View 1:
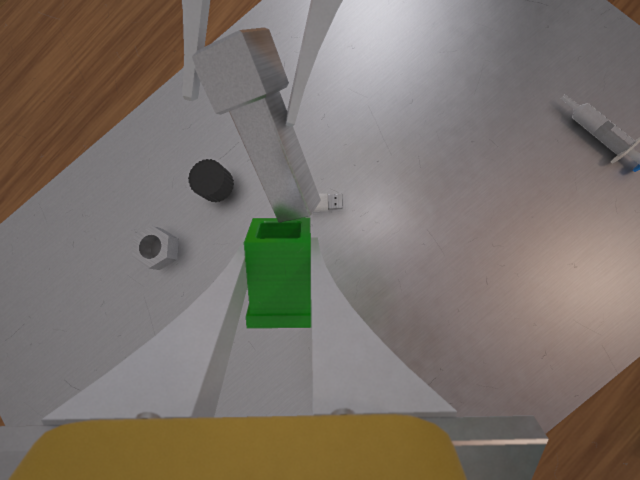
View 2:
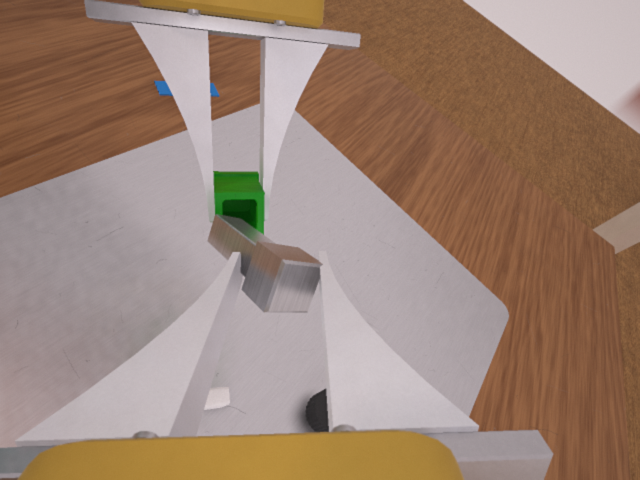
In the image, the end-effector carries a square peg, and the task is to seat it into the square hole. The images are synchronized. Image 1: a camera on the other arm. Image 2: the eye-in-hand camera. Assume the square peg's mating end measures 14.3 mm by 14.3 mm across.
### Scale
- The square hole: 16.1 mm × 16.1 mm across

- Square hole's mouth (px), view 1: [279, 229]
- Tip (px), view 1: [300, 211]
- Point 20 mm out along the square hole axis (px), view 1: [277, 177]
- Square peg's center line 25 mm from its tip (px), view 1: [275, 150]
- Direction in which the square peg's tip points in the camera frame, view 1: [0.34, 0.85, 0.41]
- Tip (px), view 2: [224, 230]
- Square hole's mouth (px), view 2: [240, 215]
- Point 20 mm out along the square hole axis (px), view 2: [244, 231]
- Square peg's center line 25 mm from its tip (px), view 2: [248, 249]
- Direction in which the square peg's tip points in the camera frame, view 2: [-0.60, -0.35, 0.72]
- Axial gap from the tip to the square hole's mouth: 5.3 mm
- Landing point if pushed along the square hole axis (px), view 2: [224, 226]
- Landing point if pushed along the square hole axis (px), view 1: [300, 223]

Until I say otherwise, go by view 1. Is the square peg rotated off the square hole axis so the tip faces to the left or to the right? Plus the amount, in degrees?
20° right

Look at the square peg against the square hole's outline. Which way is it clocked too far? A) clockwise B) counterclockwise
A

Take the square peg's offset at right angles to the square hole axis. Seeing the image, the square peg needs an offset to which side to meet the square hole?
The left

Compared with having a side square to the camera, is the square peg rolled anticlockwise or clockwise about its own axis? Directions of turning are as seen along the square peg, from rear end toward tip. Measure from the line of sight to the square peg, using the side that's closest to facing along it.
Clockwise

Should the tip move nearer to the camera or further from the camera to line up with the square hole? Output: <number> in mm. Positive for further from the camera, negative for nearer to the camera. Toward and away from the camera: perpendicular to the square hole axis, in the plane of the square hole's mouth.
-4.7

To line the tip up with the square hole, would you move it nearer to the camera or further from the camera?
Nearer

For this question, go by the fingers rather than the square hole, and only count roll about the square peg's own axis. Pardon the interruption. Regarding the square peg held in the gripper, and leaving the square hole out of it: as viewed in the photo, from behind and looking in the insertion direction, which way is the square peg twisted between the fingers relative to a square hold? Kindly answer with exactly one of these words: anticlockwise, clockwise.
clockwise

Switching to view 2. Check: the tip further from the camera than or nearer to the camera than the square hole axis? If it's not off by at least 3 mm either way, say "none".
Further
